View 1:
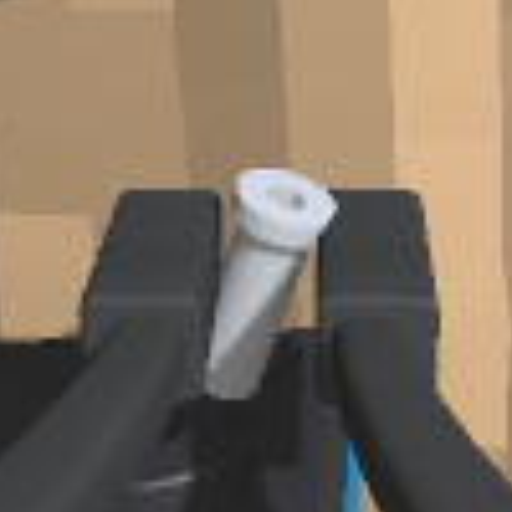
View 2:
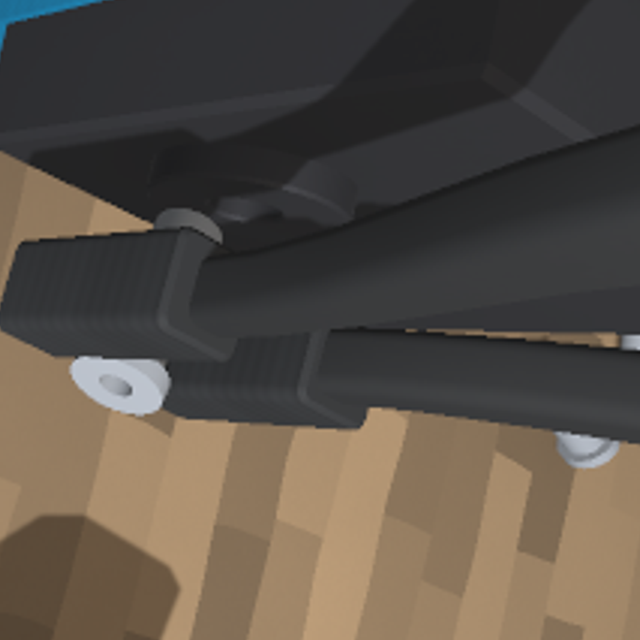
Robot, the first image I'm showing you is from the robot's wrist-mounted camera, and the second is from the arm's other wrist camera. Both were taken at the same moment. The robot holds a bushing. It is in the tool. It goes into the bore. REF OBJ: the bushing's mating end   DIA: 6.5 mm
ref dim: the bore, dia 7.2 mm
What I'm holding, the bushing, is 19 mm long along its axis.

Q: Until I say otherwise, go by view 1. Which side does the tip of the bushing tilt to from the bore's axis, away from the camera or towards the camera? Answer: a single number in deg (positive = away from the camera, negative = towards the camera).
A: 12

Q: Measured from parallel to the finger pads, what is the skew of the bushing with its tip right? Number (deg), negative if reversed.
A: -18

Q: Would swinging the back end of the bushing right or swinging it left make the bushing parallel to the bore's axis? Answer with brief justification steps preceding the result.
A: Tip at (223, 374)
10 mm back along its center line: (255, 284)
If it were straight, that would be at (212, 271)
The difference has a component of 40.4 px right
At about 11.61 px/mm, that's 40.4 / 11.61 = 3.5 mm
Its back end leans asin(3.5 / 10) = 20° that way, so its tip points left
Final answer: Left

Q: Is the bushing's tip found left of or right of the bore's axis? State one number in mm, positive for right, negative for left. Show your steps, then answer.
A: Tip at (223, 374), bore at (149, 421)
Gap along the axis ≈ 4.5 mm
Pushed straight in, it lands at (227, 419)
Its miss has a component of 77.7 px right
Scale that way ≈ 11.21 px/mm
Offset = 77.7 / 11.21 = 6.9 mm
Final answer: 6.9
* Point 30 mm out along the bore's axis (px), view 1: (112, 106)
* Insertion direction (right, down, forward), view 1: [0.07, 0.96, 0.28]
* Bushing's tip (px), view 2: (189, 230)
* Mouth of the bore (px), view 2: (245, 210)
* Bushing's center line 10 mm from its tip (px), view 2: (151, 309)
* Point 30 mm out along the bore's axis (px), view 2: (180, 502)
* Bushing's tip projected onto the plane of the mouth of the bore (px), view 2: (199, 187)

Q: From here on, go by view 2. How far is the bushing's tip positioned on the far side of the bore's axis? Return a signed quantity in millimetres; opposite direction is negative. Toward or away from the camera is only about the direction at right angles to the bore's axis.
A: -5.2

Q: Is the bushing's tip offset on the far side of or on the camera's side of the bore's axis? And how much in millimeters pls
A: 5.2 mm to the camera's side

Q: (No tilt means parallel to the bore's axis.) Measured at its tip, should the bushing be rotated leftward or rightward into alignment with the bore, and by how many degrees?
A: Leftward, 10°
